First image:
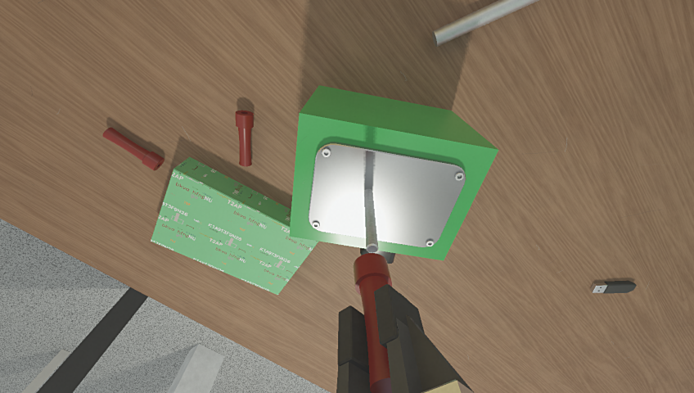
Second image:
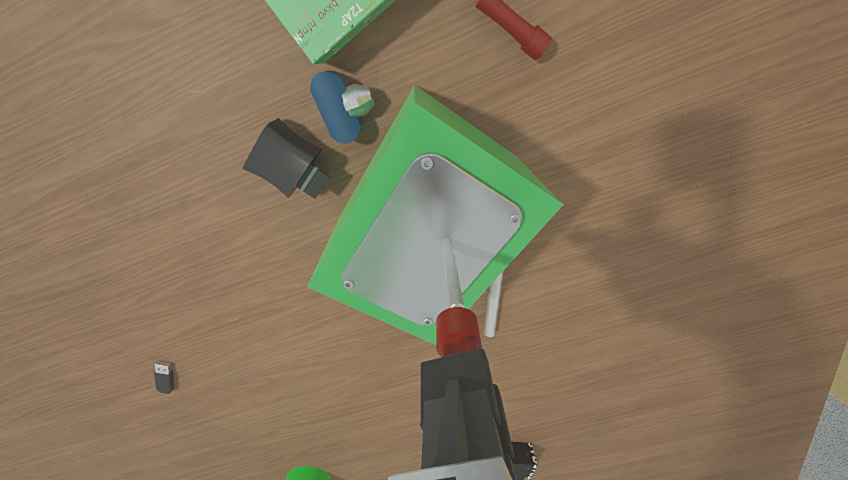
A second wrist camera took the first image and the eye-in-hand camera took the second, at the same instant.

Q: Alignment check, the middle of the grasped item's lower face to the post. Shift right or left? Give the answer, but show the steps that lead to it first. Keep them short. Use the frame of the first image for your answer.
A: Leading end at (370, 265), post at (372, 249)
Gap along the axis ≈ 7.7 mm
Pushed straight on, it lands at (369, 252)
Its miss has a component of 3.0 px left
Scale that way ≈ 2.32 px/mm
Offset = 3.0 / 2.32 = 1.3 mm
Answer: right
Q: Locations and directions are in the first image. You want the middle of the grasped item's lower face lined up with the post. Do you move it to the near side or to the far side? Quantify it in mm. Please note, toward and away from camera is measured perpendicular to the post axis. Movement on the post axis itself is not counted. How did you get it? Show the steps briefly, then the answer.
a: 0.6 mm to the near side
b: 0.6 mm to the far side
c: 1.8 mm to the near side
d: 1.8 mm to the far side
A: The first image: leading end at (370, 265), post at (372, 249)
The second image: leading end at (456, 321), post at (457, 310)
Let g be the gap along the axis, d the offset away from the first image's camera, and s the offset to the right in the first image
s ≈ -1.3 mm
In the first image it looks 6.4 mm out along the axis: 0.66 g + 0.75 d + 0.01 s = 6.4
In the second image it looks 3.6 mm out along the axis: 0.66 g - 0.35 d + 0.67 s = 3.6
Solving: g = 7.7 mm, d = 1.8 mm
Answer: c
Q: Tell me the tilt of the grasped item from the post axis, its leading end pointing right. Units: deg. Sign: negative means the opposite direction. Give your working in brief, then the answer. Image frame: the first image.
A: Leading end at (370, 265)
30 mm back along its center line: (381, 333)
If it were straight, that would be at (374, 333)
The difference has a component of 7.3 px right
At about 3.16 px/mm, that's 7.3 / 3.16 = 2.3 mm
Its back end leans asin(2.3 / 30) = 4° that way, so its leading end points left
Answer: -4
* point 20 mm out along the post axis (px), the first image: (374, 285)
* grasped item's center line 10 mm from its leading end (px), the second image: (458, 345)
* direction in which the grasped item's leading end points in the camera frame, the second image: [0.02, -0.56, 0.83]
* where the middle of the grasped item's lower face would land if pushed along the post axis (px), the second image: (454, 306)
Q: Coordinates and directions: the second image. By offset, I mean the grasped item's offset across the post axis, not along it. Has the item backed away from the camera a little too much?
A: No
